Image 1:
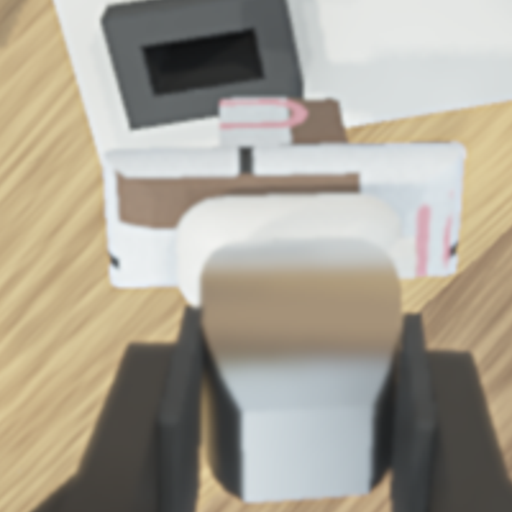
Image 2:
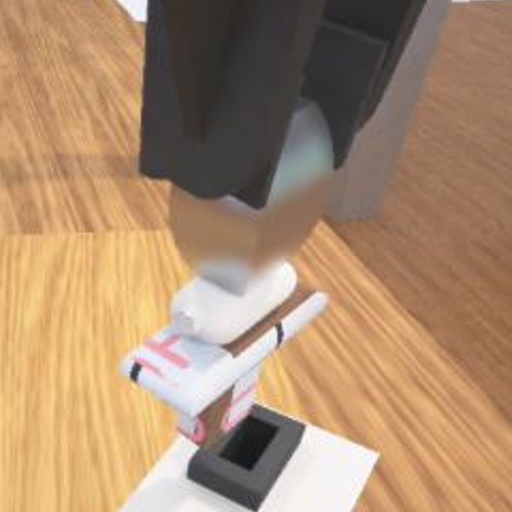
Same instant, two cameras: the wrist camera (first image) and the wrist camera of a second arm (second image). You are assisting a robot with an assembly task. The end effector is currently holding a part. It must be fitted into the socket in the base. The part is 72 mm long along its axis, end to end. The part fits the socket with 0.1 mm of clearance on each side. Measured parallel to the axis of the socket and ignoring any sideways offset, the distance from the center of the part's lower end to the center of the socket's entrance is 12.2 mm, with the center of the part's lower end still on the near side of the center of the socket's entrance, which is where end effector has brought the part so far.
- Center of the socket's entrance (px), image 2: (249, 441)
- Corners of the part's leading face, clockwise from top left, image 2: (178, 433), (221, 397), (246, 413), (204, 451)

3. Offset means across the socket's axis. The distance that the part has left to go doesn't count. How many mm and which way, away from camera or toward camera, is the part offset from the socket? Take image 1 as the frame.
2.4 mm away from the camera.

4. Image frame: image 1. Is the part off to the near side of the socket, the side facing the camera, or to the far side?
far
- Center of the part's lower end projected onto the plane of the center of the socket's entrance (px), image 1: (281, 88)
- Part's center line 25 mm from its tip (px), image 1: (286, 203)

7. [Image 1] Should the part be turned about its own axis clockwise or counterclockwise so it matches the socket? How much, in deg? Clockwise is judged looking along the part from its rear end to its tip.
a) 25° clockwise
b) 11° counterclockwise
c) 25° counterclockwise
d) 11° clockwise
b
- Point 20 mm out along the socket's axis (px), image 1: (191, 118)
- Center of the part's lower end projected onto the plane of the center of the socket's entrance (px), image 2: (206, 457)

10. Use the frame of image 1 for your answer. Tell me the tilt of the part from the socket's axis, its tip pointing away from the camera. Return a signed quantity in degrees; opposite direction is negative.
1

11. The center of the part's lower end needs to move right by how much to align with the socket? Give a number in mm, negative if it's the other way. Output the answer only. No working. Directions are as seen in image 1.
-12.5

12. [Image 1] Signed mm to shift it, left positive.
12.5 mm
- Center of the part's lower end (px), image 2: (213, 423)

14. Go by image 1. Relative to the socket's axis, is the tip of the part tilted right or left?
Left

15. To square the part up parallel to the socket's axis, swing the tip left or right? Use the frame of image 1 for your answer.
Right
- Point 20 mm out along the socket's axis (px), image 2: (264, 382)
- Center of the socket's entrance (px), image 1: (203, 63)
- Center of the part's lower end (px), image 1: (279, 122)
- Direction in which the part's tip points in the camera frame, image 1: [-0.14, -0.39, 0.91]

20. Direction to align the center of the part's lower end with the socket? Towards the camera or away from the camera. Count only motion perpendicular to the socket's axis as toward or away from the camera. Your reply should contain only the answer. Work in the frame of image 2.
Away

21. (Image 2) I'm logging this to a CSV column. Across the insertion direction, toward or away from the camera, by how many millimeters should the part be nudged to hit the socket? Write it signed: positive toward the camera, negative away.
-8.7
